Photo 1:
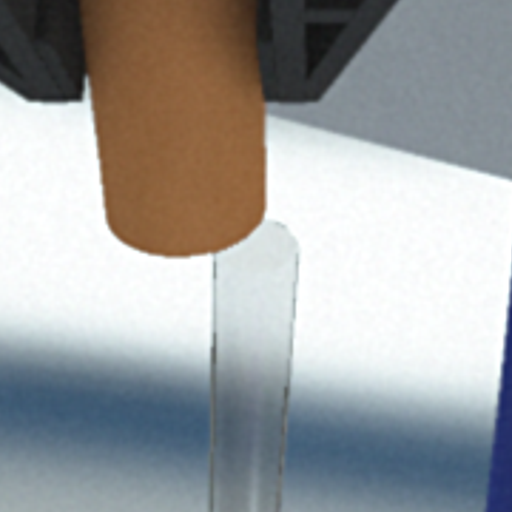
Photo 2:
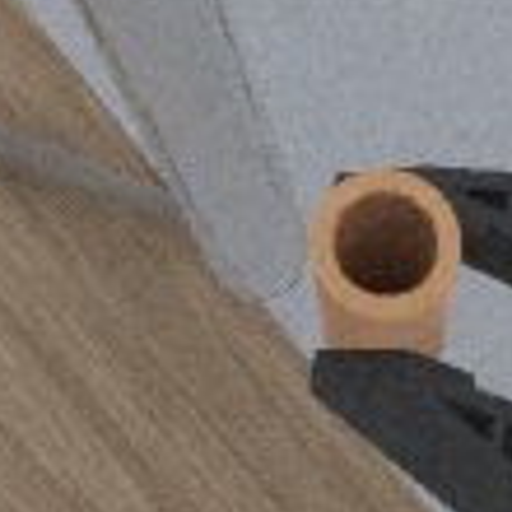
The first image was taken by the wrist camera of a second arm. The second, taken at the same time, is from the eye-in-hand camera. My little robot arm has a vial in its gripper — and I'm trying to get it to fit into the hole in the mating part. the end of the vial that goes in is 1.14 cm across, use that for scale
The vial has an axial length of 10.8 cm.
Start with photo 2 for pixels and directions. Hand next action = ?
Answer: Tilt the vial's tail end 4.1° right and 4.2° down in the image, pivoting on its tip. Move the vial 0.0141 m right and 0.0047 m up in the image. Then slide it straight in.
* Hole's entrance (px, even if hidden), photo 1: (186, 204)
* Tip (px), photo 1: (256, 243)
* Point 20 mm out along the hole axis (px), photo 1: (195, 338)
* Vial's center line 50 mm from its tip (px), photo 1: (246, 478)
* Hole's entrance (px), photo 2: (385, 242)
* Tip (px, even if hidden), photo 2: (260, 251)
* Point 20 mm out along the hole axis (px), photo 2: (386, 198)
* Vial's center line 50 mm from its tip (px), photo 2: (184, 72)
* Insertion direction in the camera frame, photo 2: [0.07, 0.47, 0.88]
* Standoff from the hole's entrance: 0.0165 m
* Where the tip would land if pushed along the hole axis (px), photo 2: (268, 284)
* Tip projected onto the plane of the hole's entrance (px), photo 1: (253, 137)
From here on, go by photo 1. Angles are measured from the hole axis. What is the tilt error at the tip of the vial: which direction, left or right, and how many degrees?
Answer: Right, 3.0°
